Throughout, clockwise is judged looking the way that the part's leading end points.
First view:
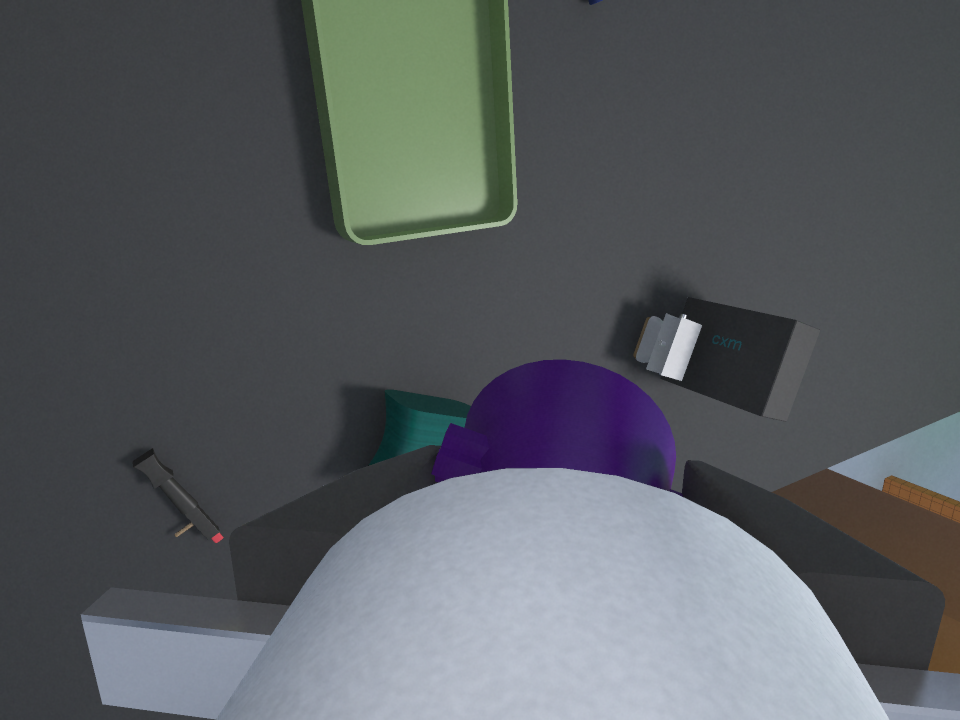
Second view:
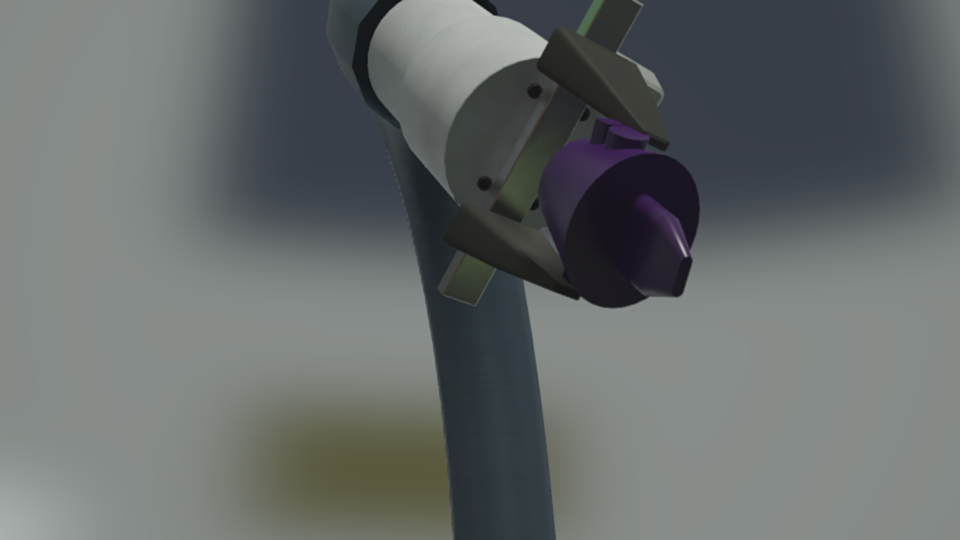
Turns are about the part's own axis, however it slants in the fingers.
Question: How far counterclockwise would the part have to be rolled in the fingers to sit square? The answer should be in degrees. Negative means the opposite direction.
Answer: 18

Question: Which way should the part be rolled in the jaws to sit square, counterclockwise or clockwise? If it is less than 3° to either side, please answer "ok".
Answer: Counterclockwise
